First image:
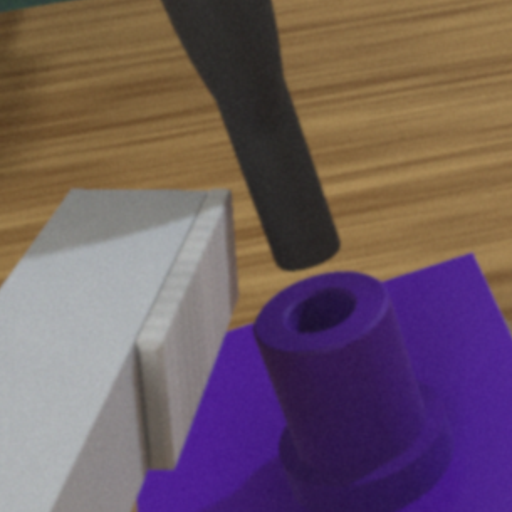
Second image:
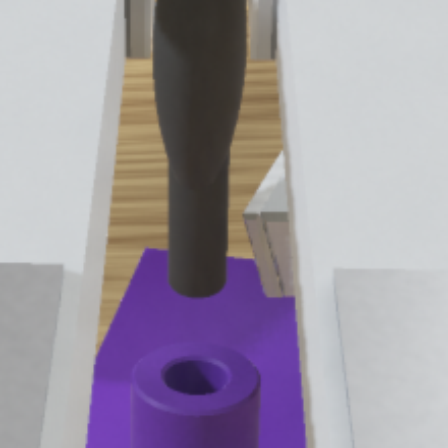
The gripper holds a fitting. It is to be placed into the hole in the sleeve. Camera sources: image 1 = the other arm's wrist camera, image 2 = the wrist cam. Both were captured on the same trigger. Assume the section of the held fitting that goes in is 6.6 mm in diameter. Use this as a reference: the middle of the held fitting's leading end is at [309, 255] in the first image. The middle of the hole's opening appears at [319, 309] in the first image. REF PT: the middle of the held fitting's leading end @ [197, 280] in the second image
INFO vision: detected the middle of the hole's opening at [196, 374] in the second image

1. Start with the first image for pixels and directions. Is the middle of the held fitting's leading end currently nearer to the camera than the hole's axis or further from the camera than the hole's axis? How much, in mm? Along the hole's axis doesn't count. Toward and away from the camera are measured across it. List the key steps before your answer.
The first image: tip at [309, 255], hole at [319, 309]
The second image: tip at [197, 280], hole at [196, 374]
Let g be the gap along the axis, d the offset away from the first image's camera, and s the offset to the right in the first image
s ≈ 0.7 mm
In the first image it looks 5.3 mm out along the axis: 0.85 g + 0.53 d = 5.3
In the second image it looks 10.1 mm out along the axis: 0.85 g - 0.53 d + 0.07 s = 10.1
Solving: g = 9.0 mm, d = -4.5 mm
Answer: 4.5 mm nearer
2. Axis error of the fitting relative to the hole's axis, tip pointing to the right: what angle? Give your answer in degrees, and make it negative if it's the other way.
+1
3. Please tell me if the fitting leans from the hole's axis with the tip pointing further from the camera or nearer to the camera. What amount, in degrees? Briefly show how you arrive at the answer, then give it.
If it were straight, the fitting would be seen about 60° from end-on
It's seen about 68° from end-on
Its rear end leans 68 - 60 = 8° further from the camera, so its tip points nearer to the camera
Answer: 8° nearer
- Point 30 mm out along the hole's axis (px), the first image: [228, 45]
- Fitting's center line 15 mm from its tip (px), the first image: [258, 112]
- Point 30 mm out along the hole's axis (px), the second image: [201, 123]
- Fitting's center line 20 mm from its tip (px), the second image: [199, 126]
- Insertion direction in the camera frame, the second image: [-0.01, 0.96, 0.28]
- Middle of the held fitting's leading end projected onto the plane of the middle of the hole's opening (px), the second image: [195, 352]
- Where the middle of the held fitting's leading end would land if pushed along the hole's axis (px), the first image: [334, 330]
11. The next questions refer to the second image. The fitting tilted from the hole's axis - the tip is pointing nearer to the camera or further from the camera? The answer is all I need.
Further
